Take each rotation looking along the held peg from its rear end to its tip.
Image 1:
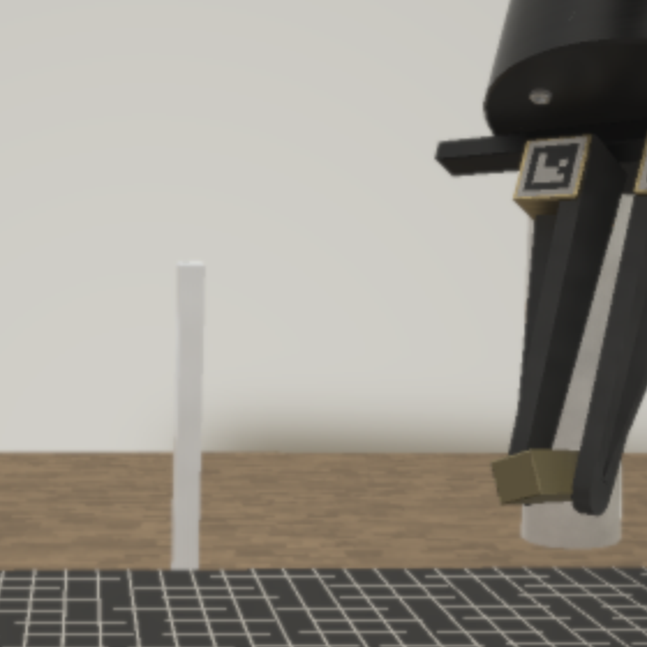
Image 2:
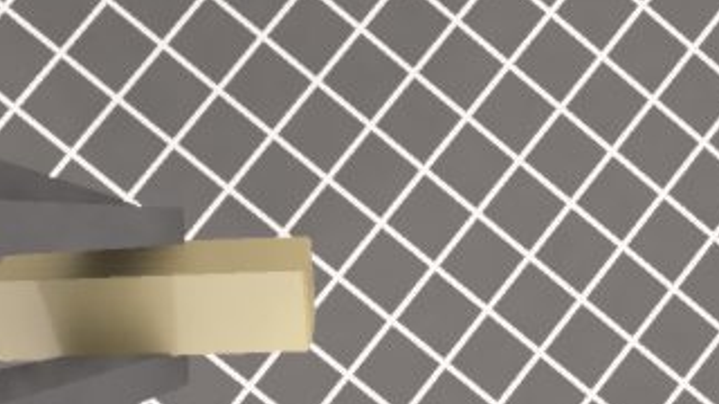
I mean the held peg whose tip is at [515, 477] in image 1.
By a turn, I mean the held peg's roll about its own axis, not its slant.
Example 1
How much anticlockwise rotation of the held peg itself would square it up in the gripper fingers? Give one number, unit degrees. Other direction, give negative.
+22
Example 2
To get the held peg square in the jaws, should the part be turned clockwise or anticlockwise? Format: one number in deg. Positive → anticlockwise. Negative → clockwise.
+22
